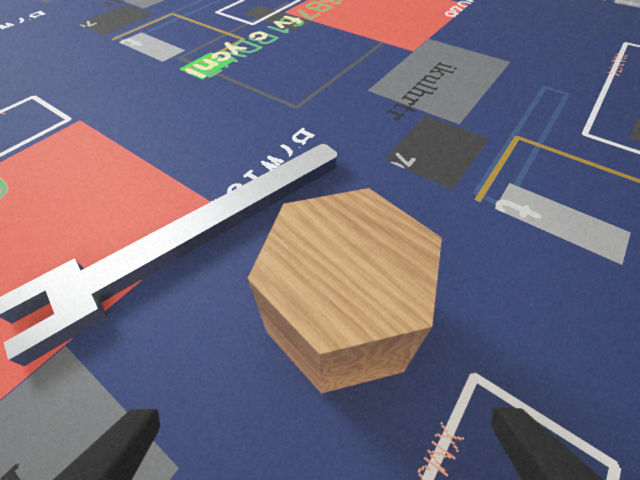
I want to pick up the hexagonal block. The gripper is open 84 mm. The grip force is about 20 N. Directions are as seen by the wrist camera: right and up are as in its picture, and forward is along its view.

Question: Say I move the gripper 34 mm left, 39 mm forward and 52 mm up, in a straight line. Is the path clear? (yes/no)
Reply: no

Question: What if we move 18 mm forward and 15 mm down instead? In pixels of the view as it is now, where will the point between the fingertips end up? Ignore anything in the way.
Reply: (324, 436)

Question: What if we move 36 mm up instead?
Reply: (324, 274)
